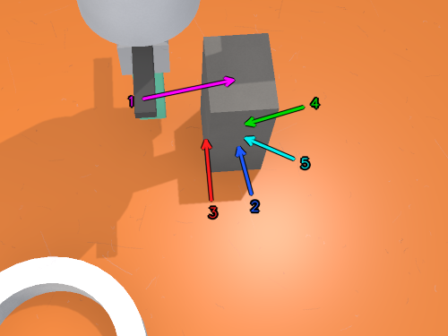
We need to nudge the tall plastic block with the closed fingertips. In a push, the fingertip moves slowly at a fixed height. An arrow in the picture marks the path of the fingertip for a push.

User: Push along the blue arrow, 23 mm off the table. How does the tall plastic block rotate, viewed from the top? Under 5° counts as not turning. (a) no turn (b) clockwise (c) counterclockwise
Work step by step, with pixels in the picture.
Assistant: The push goes from [251, 194] to [238, 147].
In the picture, it goes mostly up.
The center of mass is at [234, 108]. Projected to the push's height, it's at [232, 122].
The push's line passes through the center of mass.
Pushing up, through the center of mass, slides it with almost no turn.
Answer: a
